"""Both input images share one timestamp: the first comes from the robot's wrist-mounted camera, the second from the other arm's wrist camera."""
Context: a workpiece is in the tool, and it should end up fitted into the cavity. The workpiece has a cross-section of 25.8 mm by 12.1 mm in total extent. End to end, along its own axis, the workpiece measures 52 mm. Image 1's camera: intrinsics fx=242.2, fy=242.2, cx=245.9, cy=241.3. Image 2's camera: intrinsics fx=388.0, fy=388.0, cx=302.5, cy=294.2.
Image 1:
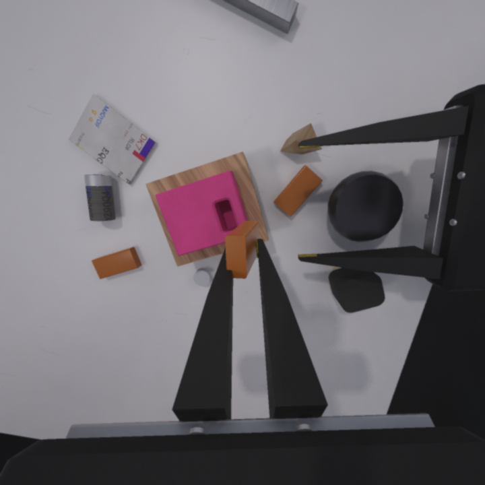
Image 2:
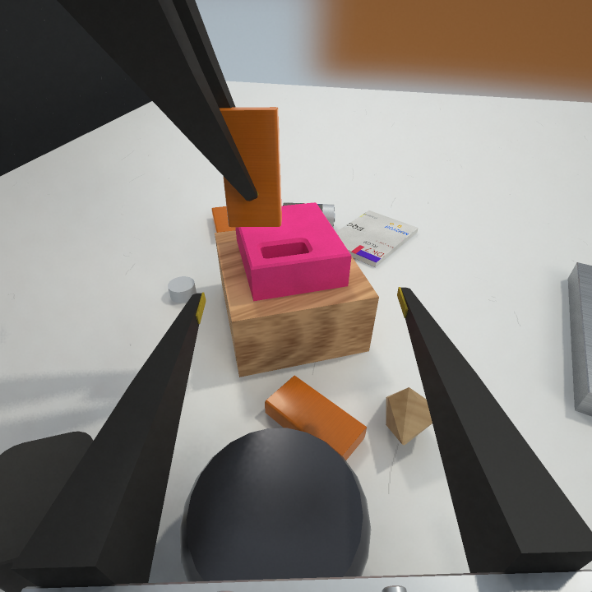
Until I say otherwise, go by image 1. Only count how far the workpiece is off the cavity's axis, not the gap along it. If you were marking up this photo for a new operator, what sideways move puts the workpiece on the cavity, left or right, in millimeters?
Left, 24 mm

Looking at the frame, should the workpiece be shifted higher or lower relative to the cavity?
Higher

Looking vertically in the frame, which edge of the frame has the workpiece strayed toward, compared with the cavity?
The bottom edge

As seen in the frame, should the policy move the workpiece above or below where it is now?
Above

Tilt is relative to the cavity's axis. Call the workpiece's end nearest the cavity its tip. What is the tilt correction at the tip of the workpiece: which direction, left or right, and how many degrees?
Left, 8°

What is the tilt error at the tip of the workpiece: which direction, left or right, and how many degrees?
Right, 8°

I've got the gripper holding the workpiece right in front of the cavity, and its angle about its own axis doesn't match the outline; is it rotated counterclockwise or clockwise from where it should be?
It's rotated 16° clockwise from where it should be.

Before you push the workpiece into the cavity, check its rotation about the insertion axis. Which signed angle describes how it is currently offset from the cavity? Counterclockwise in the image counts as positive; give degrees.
-16°

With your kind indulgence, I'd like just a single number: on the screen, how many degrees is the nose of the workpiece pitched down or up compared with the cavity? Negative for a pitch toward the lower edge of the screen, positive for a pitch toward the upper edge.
+2°

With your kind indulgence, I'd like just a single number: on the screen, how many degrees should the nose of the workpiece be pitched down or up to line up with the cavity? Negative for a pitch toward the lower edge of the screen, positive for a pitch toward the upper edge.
-2°
